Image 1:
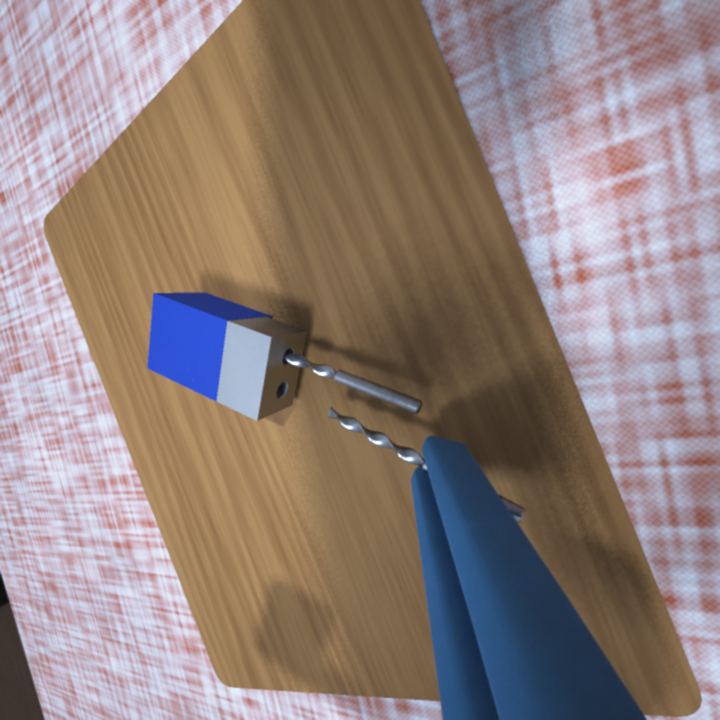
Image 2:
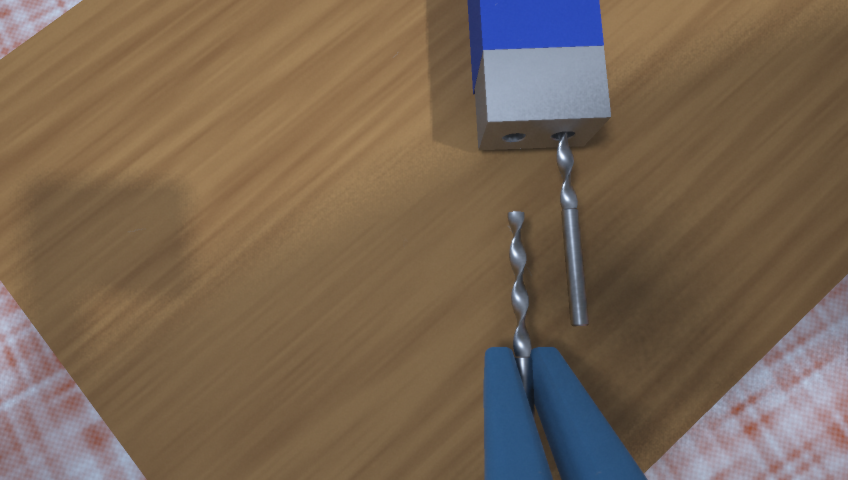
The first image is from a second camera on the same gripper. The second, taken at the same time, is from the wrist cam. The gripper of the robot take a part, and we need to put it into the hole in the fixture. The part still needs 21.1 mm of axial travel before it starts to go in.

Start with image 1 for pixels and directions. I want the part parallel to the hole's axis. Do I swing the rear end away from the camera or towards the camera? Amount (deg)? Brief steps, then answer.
If it were straight, the part would be seen about 67° from end-on
It's seen about 64° from end-on
Its rear end leans 67 - 64 = 3° towards the camera, so its leading end points away from the camera
Answer: 3° away

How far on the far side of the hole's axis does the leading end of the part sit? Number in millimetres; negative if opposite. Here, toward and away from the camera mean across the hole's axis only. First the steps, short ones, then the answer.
Image 1: leading end at (330, 412), hole at (282, 390)
Image 2: leading end at (515, 212), hole at (514, 137)
Let g be the gap along the axis, d the offset away from image 1's camera, and s the offset downward in image 1
s ≈ 0.4 mm
In image 1 it looks 18.8 mm out along the axis: 0.86 g + 0.5 d = 18.8
In image 2 it looks -1.0 mm across the axis (right is positive): -0.62 d - 0.79 s = -1.0
Solving: g = 21.2 mm, d = 1.1 mm
Answer: 1.1

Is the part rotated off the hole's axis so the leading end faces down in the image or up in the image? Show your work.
Leading end at (330, 412)
50 mm back along its center line: (458, 481)
If it were straight, that would be at (464, 470)
The difference has a component of 12.7 px down in the image
At about 3.27 px/mm, that's 12.7 / 3.27 = 3.9 mm
Its rear end leans asin(3.9 / 50) = 4° that way, so its leading end points up in the image
Answer: up
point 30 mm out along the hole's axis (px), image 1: (350, 419)
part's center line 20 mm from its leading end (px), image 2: (519, 285)
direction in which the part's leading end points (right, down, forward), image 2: [0.00, -0.97, 0.24]
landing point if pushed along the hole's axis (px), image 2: (510, 139)
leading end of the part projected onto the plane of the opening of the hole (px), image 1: (283, 391)
